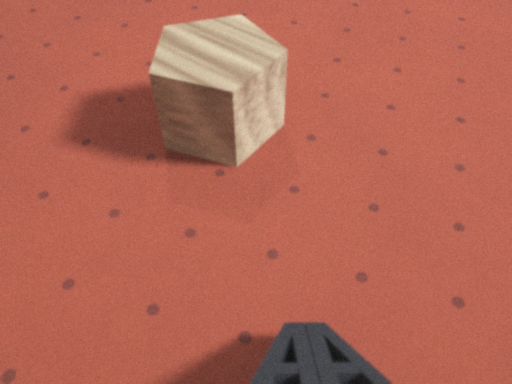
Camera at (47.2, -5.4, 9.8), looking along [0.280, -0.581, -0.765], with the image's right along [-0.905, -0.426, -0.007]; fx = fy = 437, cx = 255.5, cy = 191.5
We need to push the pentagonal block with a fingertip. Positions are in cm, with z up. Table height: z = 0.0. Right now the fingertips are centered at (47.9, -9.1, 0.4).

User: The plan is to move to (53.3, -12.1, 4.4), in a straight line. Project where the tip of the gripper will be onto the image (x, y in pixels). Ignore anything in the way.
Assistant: (137, 53)

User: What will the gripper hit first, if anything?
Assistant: Nothing
